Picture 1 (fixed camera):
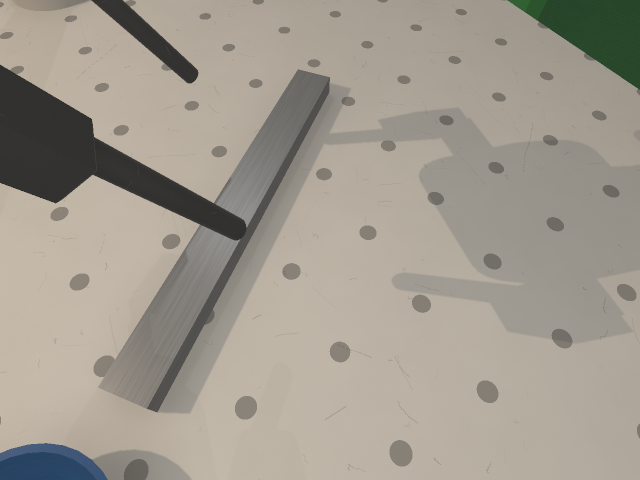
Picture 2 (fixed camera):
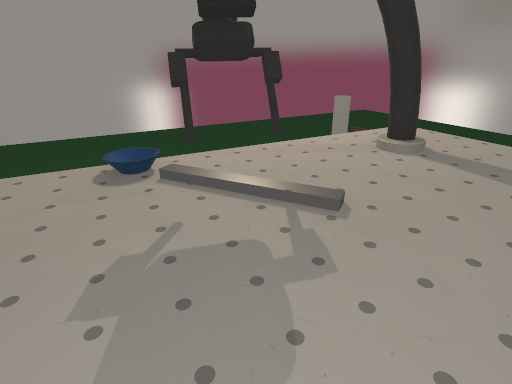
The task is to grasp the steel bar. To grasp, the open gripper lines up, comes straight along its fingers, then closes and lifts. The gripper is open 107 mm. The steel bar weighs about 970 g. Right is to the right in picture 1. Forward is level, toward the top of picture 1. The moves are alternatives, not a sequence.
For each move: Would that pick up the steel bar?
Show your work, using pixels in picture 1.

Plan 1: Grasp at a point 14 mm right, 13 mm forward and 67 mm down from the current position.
Open fingertips: [237, 145] and [276, 261]
Their height above the table: 4 mm
Way in: clear.
The fingers overlap it by 16 mm from their tips.
They meet a corner or a slope.
That's too steep for friction to hold.
Answer: No

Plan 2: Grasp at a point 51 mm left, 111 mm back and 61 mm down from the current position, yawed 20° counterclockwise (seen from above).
Open fingertips: [72, 303] and [161, 465]
Their height above the table: 11 mm
Way in: clear.
The fingers overlap it by 7 mm from their tips.
They meet a corner or a slope.
That's too steep for friction to hold.
Answer: No

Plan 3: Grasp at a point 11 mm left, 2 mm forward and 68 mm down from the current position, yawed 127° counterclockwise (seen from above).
Open fingertips: [162, 267] and [265, 162]
Their height above the table: 4 mm
Way in: a finger hits the steel bar at [280, 154].
Answer: No

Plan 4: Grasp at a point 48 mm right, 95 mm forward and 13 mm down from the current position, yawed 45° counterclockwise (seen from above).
Open fingertips: [239, 37] and [375, 80]
Their height above the table: 58 mm
Way in: clear.
Between the pads: nothing. They close 46 mm short of it.
Answer: No

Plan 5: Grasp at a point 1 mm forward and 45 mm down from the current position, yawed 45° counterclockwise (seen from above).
Open fingertips: [160, 164] and [302, 222]
Their height above the table: 26 mm
Way in: clear.
Between the pads: nothing. They close 9 mm short of it.
Answer: No
